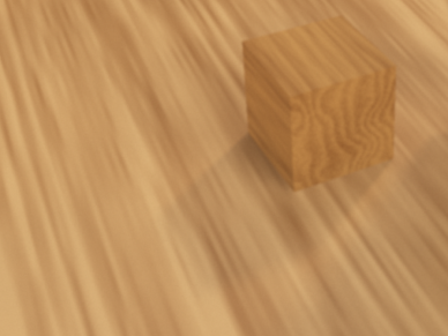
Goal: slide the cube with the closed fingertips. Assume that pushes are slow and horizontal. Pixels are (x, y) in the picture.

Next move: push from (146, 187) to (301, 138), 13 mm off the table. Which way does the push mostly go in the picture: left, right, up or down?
right

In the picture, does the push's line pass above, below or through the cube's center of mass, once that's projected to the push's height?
Below it

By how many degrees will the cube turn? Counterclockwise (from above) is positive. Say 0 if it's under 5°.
10
